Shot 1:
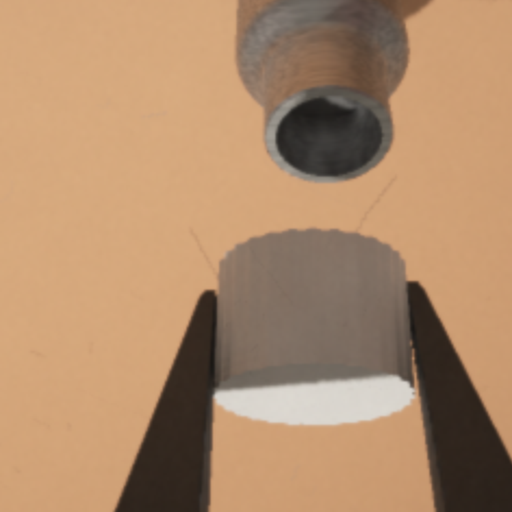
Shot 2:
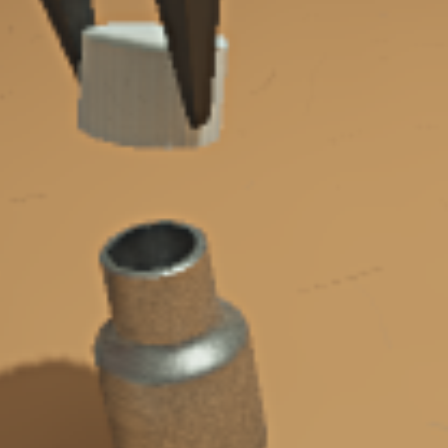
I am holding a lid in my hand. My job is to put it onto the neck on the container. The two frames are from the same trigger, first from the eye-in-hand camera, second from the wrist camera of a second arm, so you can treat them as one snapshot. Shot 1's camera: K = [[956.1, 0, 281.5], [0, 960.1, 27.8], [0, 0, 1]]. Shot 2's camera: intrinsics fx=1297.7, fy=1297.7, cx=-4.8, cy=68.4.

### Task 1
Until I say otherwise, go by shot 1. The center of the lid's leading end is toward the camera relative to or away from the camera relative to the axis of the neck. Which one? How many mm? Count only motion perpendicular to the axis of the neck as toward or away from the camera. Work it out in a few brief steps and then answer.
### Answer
Shot 1: leading end at [312, 269], neck at [328, 137]
Shot 2: leading end at [148, 129], neck at [152, 246]
Let g be the gap along the axis, d the offset away from shot 1's camera, and s the offset to the right in shot 1
s ≈ -4.1 mm
In shot 1 it looks 19.3 mm out along the axis: 0.67 g + 0.74 d + 0.01 s = 19.3
In shot 2 it looks 3.6 mm across the axis (right is positive): 0.77 d - 0.64 s = 3.6
Solving: g = 27.5 mm, d = 1.3 mm
So: Away, 1.3 mm
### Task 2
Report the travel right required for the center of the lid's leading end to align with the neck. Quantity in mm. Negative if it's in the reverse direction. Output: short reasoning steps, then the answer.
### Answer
Leading end at [312, 269], neck at [328, 137]
Gap along the axis ≈ 27.4 mm
Pushed straight on, it lands at [305, 145]
Its miss has a component of 23.6 px left
Scale that way ≈ 5.78 px/mm
Offset = 23.6 / 5.78 = 4.1 mm
So: 4.1
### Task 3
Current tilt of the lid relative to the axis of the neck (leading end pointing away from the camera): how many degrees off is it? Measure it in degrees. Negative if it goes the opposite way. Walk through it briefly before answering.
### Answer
If it were straight, the lid would be seen about 50° from end-on
It's seen about 67° from end-on
Its back end leans 67 - 50 = 17° away from the camera, so its leading end points toward the camera
So: -17
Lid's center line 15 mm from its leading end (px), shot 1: [313, 370]
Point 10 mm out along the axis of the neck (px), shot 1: [332, 179]
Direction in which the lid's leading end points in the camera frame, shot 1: [0.01, -0.79, 0.61]
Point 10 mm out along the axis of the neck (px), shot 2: [144, 204]
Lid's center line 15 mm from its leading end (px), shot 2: [153, 55]
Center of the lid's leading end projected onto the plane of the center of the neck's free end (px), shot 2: [171, 249]
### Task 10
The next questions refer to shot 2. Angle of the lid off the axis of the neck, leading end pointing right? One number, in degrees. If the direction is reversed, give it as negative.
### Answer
-14
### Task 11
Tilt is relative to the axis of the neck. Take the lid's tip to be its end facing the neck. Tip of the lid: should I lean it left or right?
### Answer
Right.
